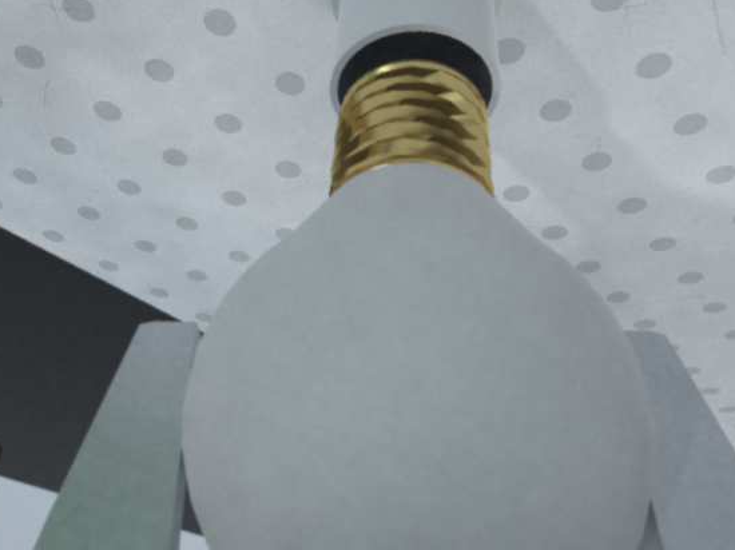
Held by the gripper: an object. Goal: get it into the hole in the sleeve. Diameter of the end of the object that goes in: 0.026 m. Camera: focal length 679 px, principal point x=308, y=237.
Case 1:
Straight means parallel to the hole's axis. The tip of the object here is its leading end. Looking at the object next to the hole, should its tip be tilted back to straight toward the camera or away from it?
Its tip should be tilted back toward the camera.
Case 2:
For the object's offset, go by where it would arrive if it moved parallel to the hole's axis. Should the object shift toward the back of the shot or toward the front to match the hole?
Toward the front
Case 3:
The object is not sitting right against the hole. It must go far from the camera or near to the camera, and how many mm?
Near to the camera, by 2.0 mm.
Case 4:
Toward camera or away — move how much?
2.0 mm toward the camera.
